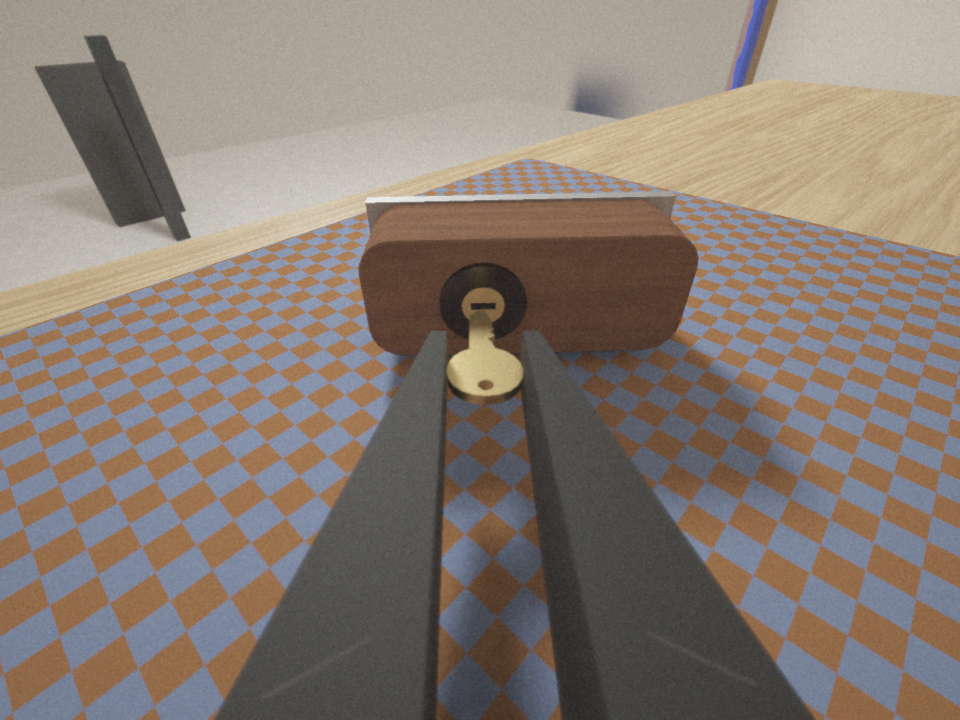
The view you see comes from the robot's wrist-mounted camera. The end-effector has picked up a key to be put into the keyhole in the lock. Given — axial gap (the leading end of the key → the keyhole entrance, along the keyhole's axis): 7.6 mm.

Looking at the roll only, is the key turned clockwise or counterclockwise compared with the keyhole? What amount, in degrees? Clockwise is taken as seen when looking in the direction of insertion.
Clockwise, 2°

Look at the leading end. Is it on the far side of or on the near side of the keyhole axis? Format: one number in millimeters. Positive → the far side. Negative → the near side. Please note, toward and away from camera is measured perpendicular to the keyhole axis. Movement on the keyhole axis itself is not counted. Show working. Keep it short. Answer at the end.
Leading end at (481, 313), keyhole at (483, 306)
Gap along the axis ≈ 7.6 mm
Pushed straight in, it lands at (481, 300)
Its miss has a component of 5.8 px to the near side
Scale that way ≈ 2.69 px/mm
Offset = 5.8 / 2.69 = 2.2 mm
Answer: -2.2
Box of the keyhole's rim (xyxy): [470, 302, 495, 309]
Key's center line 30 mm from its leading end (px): (484, 376)
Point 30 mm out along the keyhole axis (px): (487, 365)
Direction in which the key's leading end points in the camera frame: [-0.02, -0.61, 0.79]
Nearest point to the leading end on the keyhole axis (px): (484, 319)
